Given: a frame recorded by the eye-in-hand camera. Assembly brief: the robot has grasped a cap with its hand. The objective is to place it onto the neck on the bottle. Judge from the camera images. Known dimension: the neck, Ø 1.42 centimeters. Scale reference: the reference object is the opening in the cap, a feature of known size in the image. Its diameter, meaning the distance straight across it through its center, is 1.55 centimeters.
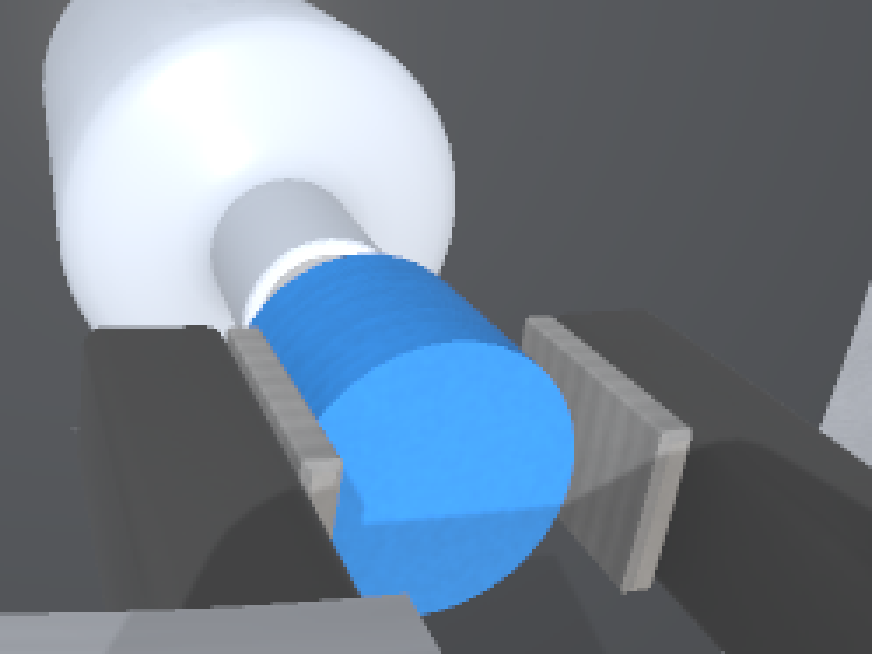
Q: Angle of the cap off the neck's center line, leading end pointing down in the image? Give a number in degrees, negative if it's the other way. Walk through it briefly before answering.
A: Leading end at (354, 375)
10 mm back along its center line: (397, 434)
If it were straight, that would be at (392, 441)
The difference has a component of 6.6 px up in the image
At about 13.15 px/mm, that's 6.6 / 13.15 = 0.5 mm
Its tail end leans asin(0.5 / 10) = 3° that way, so its leading end points down in the image
Answer: +3
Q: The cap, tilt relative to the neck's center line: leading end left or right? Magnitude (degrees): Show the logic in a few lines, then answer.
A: Leading end at (354, 375)
10 mm back along its center line: (397, 434)
If it were straight, that would be at (392, 441)
The difference has a component of 3.3 px right
At about 13.96 px/mm, that's 3.3 / 13.96 = 0.2 mm
Its tail end leans asin(0.2 / 10) = 1° that way, so its leading end points left
Answer: Left, 1°
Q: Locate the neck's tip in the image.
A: (326, 320)
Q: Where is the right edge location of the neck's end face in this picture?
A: (406, 318)
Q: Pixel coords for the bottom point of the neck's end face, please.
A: (317, 397)
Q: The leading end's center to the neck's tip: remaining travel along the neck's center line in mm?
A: 10.2 mm
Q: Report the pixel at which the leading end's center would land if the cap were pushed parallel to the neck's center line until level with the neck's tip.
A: (321, 321)
